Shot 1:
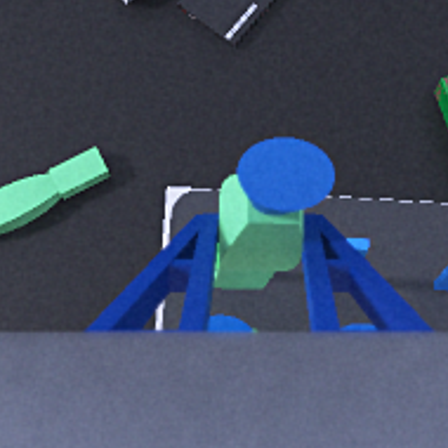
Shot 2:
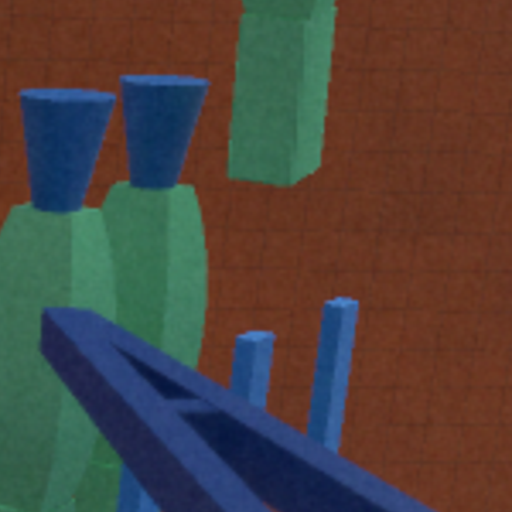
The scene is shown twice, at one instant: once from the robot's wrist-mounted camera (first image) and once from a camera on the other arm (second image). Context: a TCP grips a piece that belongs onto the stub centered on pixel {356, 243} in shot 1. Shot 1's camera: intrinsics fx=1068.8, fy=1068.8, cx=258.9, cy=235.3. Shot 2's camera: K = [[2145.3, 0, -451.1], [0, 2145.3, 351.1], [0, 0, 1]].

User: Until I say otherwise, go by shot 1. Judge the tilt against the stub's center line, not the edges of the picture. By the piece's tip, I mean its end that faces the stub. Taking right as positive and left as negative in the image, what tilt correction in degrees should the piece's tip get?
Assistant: 7°
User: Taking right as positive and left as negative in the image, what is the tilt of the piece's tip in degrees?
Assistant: -7°
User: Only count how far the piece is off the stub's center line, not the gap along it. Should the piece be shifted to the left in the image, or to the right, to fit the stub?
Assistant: It should be shifted to the right.
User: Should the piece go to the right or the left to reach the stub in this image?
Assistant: The right
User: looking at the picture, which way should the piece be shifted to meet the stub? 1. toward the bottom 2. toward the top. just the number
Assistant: 2
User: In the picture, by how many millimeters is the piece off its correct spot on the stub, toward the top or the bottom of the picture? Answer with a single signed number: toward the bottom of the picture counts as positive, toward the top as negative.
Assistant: +8.8 mm
